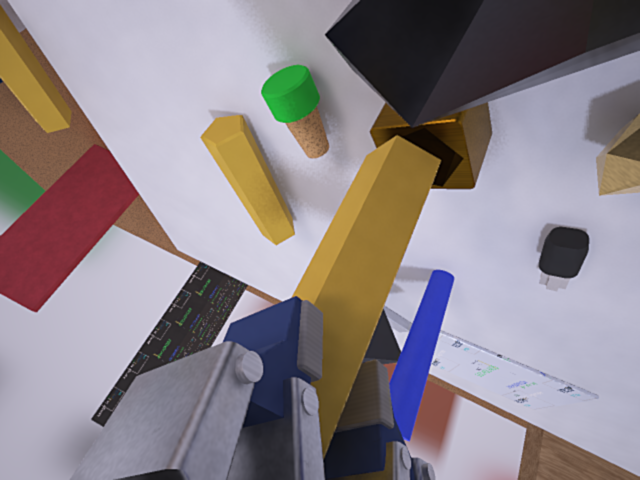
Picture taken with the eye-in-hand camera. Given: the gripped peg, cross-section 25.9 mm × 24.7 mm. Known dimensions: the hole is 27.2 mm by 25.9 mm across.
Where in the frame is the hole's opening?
(421, 159)

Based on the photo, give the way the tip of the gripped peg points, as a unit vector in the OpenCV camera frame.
[0.42, -0.80, 0.43]

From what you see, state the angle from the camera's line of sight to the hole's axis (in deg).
47 deg

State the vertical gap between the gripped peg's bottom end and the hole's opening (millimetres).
5.2 mm

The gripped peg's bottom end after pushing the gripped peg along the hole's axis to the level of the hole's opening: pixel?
(409, 153)

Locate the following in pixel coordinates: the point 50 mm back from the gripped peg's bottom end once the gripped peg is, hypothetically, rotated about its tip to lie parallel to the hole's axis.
(347, 287)

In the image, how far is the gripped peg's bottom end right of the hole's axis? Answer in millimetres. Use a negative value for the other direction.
-4.8

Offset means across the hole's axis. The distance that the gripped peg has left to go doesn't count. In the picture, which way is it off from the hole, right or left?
left

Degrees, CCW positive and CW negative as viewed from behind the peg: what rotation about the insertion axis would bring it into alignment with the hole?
-10°

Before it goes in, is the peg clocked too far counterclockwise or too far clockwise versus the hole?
counterclockwise

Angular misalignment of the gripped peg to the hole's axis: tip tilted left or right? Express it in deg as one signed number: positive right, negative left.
0
